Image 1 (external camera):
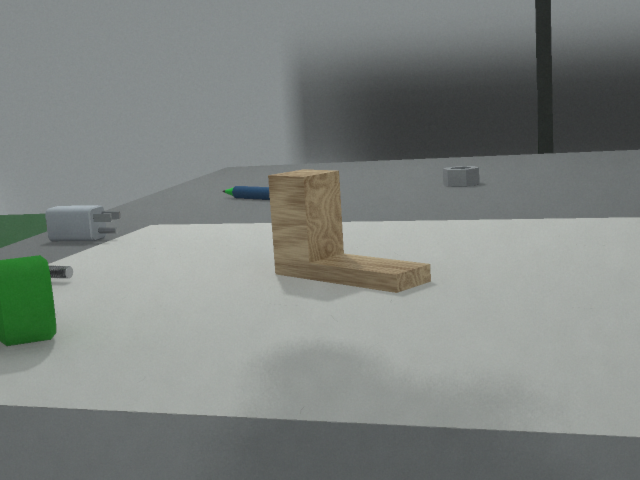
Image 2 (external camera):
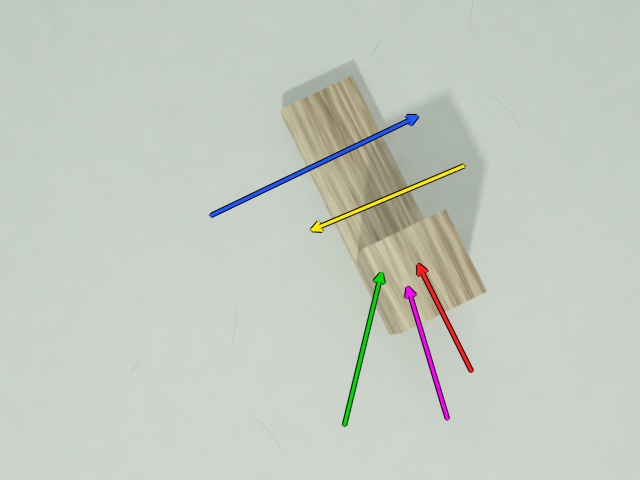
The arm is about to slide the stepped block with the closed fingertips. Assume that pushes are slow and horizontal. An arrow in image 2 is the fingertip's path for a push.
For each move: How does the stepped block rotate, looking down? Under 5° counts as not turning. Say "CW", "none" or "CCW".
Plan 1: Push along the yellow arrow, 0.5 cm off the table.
CCW
